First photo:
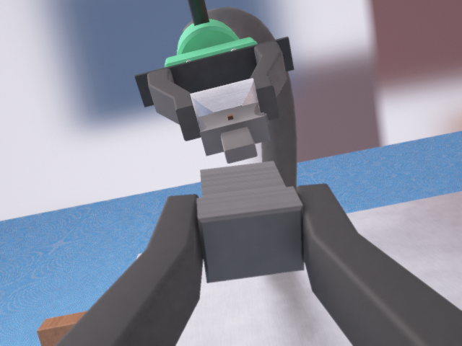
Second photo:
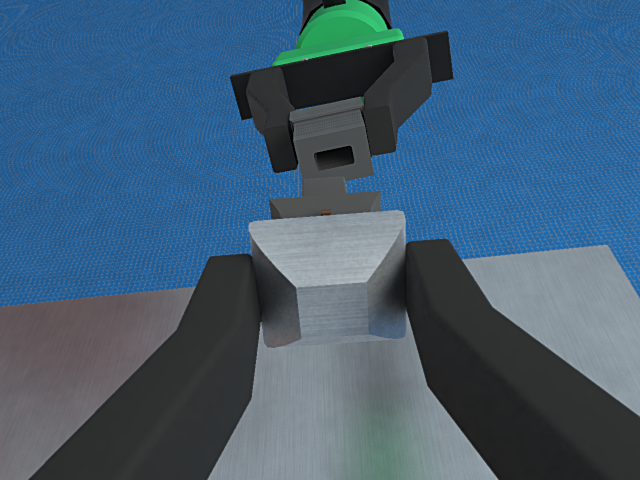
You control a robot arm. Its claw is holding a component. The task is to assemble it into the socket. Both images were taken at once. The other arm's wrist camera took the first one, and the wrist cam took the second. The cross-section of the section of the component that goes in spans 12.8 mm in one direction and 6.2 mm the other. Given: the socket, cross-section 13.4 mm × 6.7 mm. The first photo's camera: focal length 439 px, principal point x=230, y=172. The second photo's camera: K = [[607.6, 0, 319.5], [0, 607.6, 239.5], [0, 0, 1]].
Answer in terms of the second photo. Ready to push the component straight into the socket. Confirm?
Not yet. Twist the component 8° counterclockwise, as seen from its tail end. Move the component 4.2 mm right and 1.0 mm away from the camera. Then slide it straight in.

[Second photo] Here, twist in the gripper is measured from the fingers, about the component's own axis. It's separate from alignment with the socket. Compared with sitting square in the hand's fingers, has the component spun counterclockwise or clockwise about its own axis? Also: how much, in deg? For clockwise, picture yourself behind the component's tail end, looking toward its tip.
0°
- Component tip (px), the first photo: x=241, y=153
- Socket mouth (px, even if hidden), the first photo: x=239, y=189
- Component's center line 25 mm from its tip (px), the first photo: x=234, y=133
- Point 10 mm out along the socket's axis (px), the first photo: x=235, y=177
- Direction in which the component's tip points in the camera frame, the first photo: [0.10, 0.41, -0.91]
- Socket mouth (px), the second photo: x=334, y=158
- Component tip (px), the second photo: x=323, y=186
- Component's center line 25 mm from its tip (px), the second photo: x=326, y=221
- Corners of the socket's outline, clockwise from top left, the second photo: x=313, y=153, x=351, y=145, x=355, y=163, x=317, y=171
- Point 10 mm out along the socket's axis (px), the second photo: x=335, y=168
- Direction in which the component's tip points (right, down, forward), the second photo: [-0.02, -0.44, 0.90]
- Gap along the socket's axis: 28.1 mm
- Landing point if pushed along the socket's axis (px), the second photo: x=321, y=156
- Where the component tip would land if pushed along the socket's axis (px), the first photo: x=250, y=184

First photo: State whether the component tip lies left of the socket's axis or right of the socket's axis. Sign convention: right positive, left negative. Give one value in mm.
4.3

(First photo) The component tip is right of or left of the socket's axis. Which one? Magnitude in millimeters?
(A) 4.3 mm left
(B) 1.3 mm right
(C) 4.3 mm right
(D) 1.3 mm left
C
